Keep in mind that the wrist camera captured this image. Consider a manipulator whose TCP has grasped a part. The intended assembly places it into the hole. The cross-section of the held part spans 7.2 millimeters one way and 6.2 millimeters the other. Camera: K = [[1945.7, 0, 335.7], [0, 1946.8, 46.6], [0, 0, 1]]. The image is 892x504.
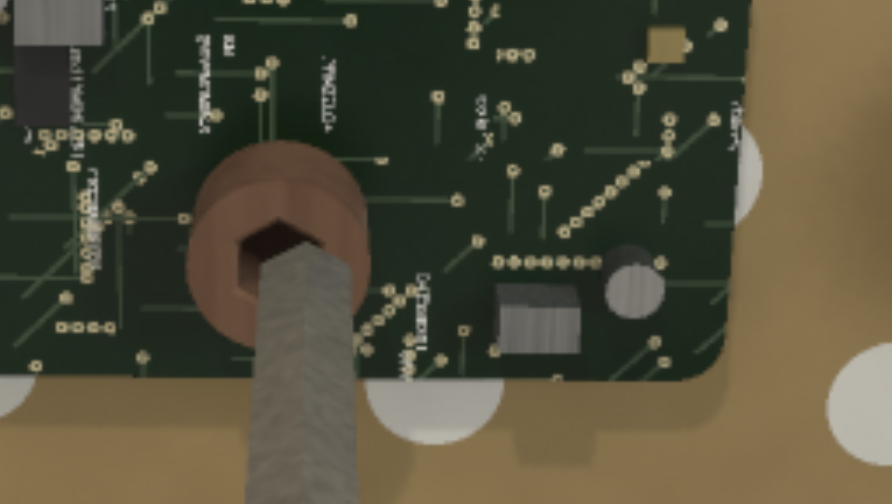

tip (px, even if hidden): (305, 285)
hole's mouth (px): (278, 267)
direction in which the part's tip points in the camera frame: [-0.01, -0.32, 0.95]
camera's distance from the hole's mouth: 15.8 cm
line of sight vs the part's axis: 26°
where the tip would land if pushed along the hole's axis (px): (307, 183)
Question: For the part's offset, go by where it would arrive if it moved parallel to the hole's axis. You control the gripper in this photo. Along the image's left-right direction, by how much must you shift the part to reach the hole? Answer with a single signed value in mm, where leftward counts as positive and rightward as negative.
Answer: +2.1 mm
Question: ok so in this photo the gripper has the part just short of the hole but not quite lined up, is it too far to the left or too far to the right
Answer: too far to the right
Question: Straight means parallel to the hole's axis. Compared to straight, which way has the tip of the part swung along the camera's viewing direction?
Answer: Toward the camera
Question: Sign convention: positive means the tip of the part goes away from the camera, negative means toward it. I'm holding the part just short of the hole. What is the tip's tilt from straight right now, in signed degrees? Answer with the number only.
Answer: -2
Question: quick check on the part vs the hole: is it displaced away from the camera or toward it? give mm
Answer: toward the camera, 7.3 mm
